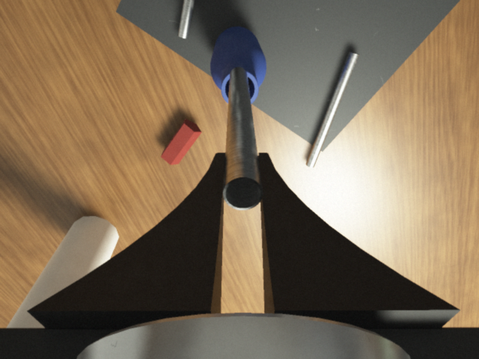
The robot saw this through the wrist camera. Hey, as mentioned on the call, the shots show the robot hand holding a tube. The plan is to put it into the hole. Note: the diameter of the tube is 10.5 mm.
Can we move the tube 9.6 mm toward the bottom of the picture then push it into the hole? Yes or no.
Yes. It's already straight, so go ahead.

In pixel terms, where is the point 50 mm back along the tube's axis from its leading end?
(239, 102)

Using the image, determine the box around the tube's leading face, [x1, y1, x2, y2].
[229, 66, 247, 84]

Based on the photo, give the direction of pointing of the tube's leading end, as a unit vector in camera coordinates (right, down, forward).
[-0.01, -0.52, 0.86]

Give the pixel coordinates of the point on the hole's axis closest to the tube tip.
(240, 92)

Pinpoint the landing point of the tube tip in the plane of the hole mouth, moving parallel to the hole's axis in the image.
(238, 73)
